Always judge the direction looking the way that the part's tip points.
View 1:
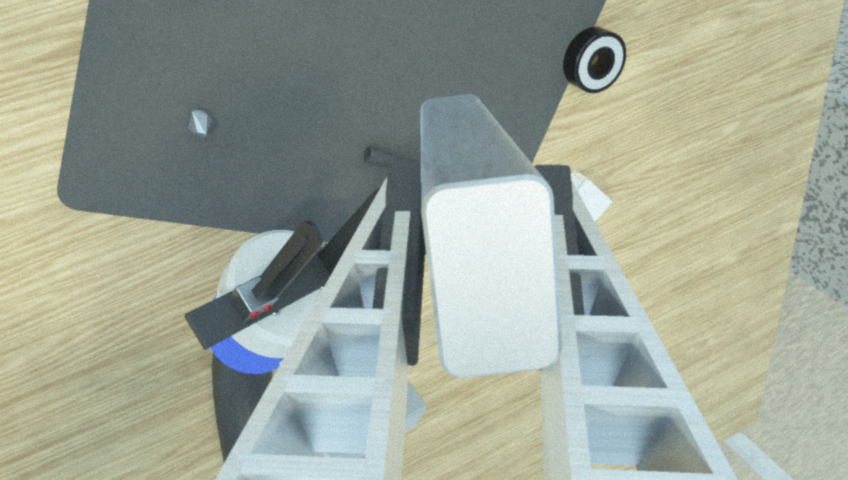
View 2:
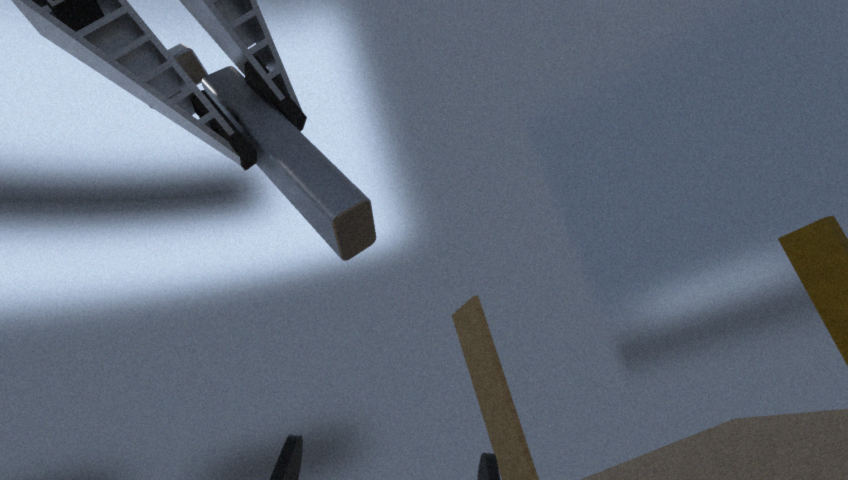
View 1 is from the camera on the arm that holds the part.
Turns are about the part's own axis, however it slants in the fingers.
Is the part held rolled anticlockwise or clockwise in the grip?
Anticlockwise
